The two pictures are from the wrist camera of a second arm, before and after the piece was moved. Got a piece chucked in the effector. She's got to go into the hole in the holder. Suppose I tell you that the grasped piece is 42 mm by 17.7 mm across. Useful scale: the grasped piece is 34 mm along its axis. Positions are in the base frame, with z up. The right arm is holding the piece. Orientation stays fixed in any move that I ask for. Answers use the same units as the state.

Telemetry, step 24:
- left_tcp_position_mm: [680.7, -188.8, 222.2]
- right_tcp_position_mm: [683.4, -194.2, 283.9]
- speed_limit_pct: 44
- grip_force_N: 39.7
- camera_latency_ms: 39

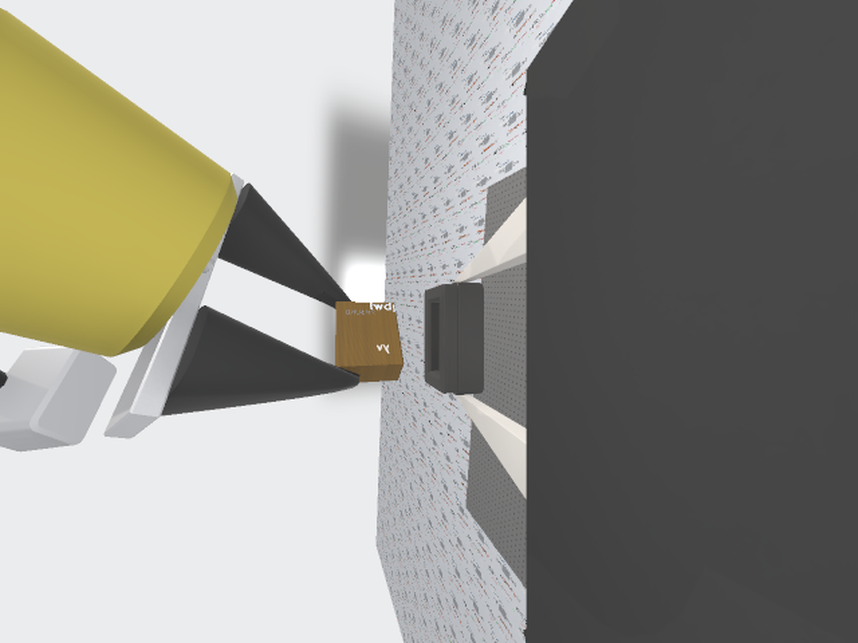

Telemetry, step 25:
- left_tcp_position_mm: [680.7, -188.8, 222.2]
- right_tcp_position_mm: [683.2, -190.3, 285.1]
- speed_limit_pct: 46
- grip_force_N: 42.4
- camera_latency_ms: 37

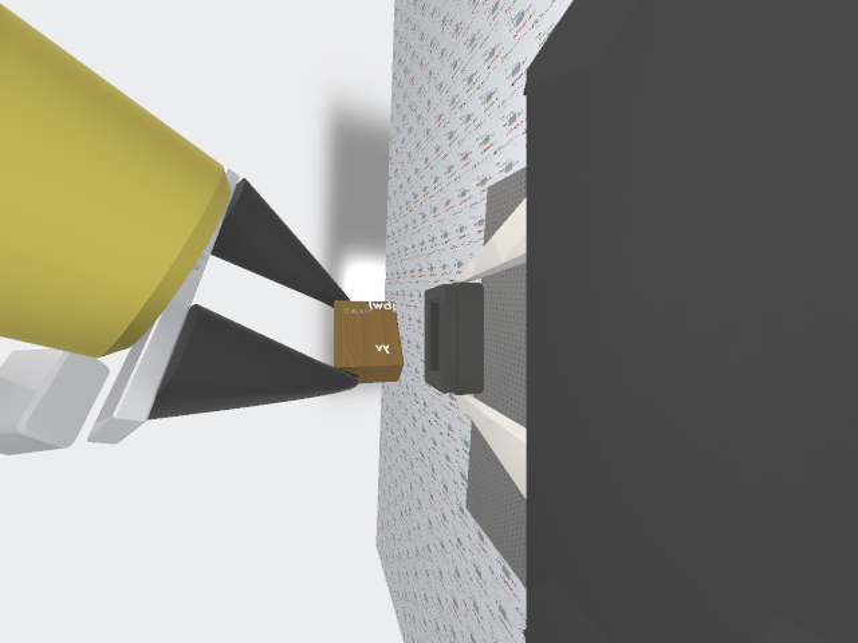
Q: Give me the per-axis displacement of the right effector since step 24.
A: [-0.2, 3.9, 1.2]

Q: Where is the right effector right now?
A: [683.2, -190.3, 285.1]
